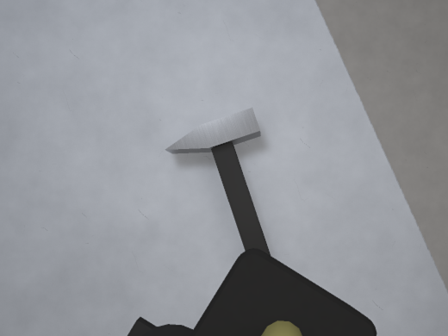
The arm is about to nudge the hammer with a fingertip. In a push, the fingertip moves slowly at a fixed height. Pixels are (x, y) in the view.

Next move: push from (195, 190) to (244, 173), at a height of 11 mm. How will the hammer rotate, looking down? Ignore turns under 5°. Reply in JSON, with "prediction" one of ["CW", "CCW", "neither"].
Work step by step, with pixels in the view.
In the view, it goes mostly right.
The center of mass is at (224, 143).
The push's line passes below the center of mass.
Pushing right, below the center of mass, turns it counterclockwise.
Answer: {"prediction": "CCW"}
